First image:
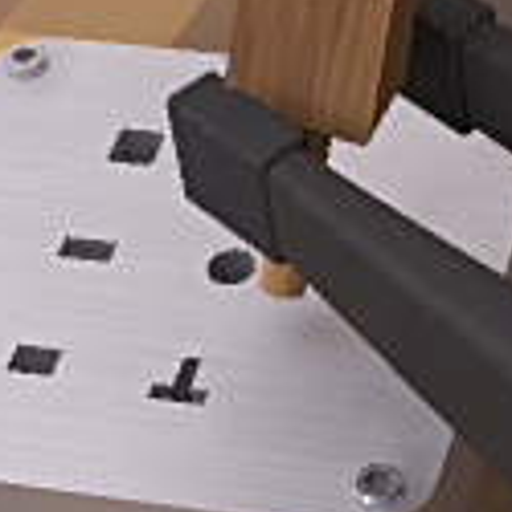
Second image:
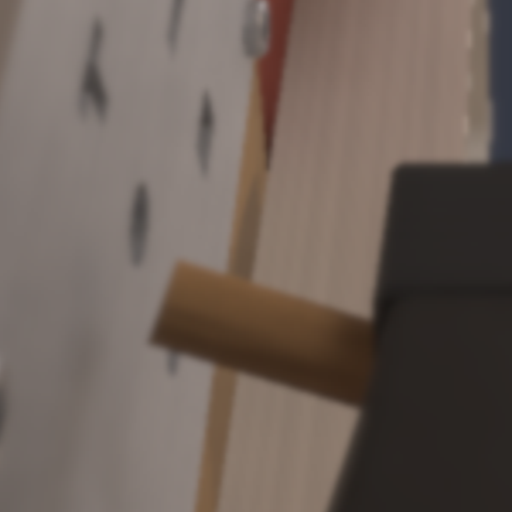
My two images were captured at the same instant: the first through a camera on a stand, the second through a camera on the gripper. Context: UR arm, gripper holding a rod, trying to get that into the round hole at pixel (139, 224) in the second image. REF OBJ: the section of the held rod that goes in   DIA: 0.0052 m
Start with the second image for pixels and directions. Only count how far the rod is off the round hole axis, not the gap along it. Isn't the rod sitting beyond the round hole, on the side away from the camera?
No
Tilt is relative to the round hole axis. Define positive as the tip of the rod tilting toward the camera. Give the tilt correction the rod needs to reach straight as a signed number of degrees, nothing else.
-10
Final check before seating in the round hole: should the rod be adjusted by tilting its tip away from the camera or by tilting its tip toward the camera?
It should be adjusted by tilting its tip 10° away from the camera.
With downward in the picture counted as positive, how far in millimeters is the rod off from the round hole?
+4.7 mm
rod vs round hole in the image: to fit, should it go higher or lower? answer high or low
high
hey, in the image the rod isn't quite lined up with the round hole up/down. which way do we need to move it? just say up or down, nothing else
up
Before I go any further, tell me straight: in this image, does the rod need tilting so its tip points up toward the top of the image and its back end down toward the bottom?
No
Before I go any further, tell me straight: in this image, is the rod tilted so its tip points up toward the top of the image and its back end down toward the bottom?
Yes
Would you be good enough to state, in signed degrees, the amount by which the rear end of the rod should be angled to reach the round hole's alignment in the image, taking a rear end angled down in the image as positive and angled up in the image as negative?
-17°
